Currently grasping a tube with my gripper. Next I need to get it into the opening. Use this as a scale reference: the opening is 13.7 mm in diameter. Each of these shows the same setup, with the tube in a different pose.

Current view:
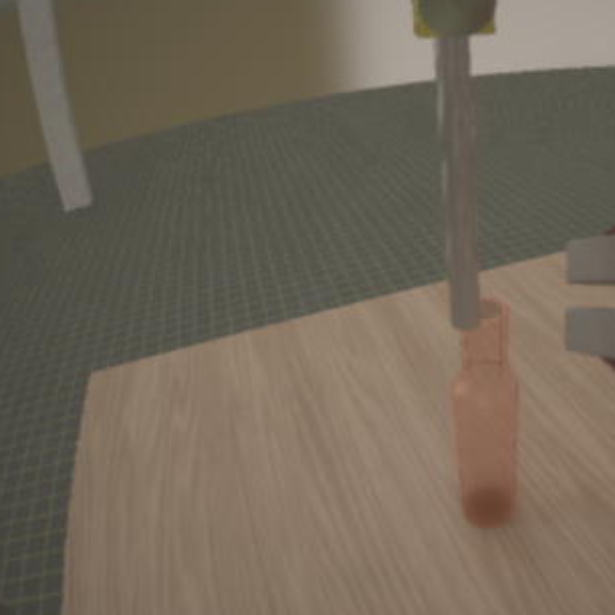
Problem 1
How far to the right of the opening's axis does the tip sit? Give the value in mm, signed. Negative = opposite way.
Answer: -6.7

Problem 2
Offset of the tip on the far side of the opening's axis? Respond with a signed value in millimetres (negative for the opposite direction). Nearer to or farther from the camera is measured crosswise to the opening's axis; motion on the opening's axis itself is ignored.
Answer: -13.5

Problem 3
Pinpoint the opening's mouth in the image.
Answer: (483, 309)

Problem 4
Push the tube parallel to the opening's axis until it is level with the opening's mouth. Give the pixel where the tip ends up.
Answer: (466, 330)

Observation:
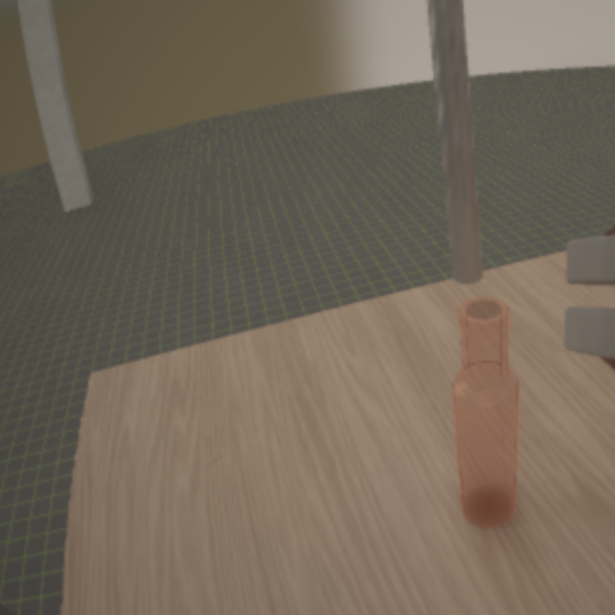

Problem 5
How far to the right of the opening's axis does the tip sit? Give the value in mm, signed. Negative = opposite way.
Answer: -5.2

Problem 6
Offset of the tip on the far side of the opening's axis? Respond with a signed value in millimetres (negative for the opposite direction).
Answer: -5.2

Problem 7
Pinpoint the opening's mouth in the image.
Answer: (483, 309)

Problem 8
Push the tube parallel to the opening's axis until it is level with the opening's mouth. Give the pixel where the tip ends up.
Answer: (469, 317)

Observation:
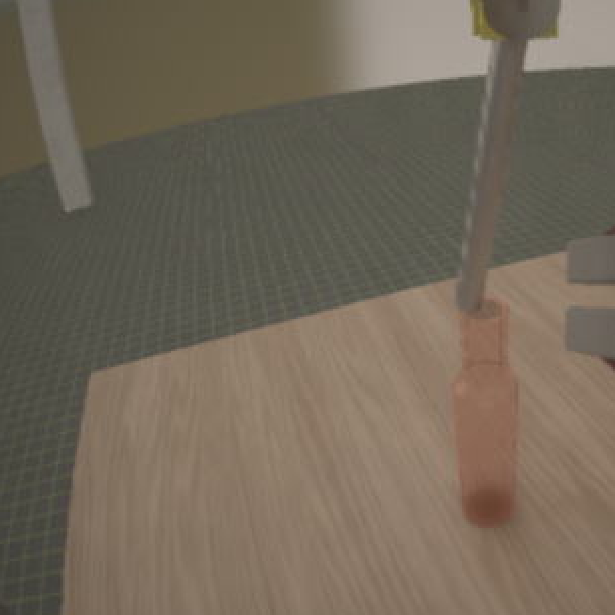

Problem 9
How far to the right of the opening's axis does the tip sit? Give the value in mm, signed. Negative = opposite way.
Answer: -5.8

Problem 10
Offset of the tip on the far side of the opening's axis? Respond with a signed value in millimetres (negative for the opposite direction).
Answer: -1.3

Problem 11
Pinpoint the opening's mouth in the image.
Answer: (483, 309)

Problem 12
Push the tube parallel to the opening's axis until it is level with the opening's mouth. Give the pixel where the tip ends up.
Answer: (468, 311)

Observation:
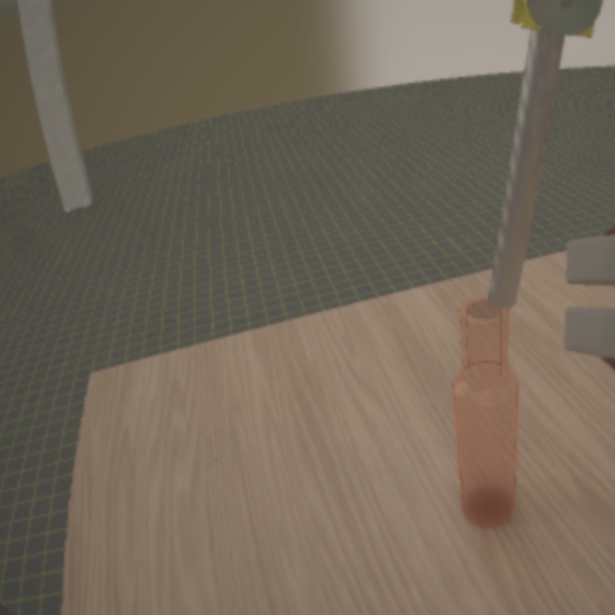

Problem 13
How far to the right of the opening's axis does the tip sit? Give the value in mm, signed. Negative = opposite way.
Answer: +6.8

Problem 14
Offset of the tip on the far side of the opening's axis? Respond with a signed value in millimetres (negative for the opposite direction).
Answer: -1.9

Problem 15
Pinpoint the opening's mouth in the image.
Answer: (483, 309)

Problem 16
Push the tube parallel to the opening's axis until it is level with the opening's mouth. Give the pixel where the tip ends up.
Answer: (501, 311)

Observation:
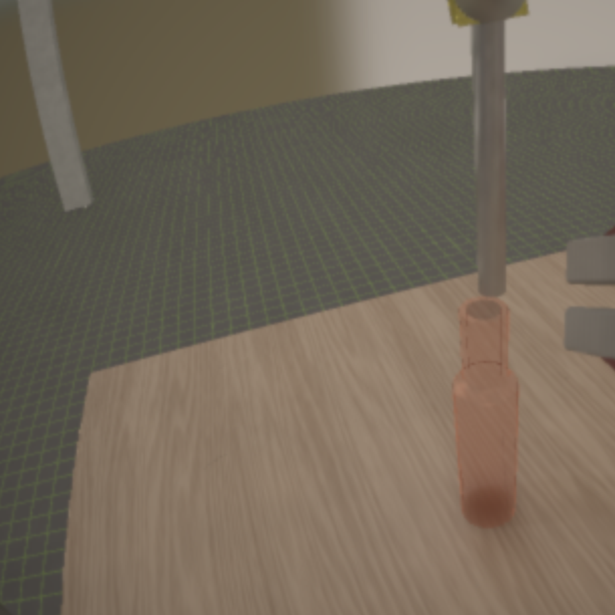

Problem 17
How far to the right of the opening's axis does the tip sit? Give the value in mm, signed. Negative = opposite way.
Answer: +3.3

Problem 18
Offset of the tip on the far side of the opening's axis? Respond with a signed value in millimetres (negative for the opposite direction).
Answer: +2.9

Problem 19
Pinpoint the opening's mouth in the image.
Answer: (483, 309)

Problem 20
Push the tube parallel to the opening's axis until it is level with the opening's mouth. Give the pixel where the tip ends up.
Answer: (492, 304)

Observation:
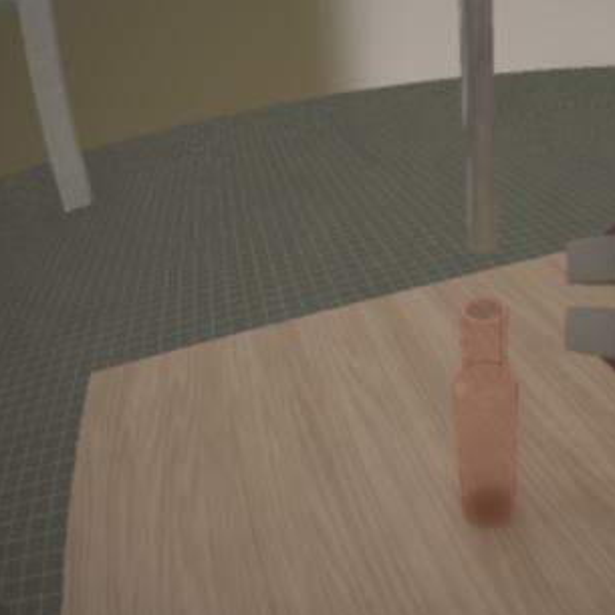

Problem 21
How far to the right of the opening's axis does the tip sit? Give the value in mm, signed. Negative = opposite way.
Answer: 0.0

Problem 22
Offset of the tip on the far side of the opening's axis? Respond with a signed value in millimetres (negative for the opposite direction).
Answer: 0.0

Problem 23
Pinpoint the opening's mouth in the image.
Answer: (483, 309)

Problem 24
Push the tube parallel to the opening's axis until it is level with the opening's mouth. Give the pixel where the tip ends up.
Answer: (483, 309)

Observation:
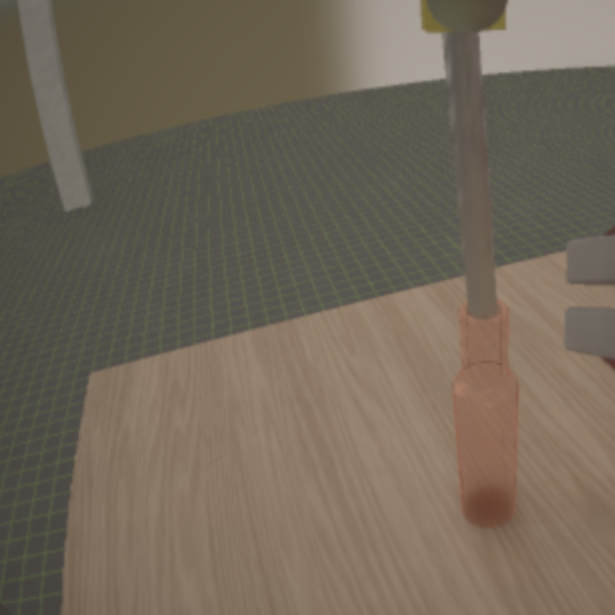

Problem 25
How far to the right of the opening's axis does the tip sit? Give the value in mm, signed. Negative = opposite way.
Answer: -0.4

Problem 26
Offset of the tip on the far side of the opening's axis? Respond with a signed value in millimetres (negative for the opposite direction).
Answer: -6.8

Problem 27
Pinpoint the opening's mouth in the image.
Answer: (483, 309)

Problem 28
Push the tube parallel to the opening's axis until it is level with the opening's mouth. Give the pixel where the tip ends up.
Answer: (483, 319)
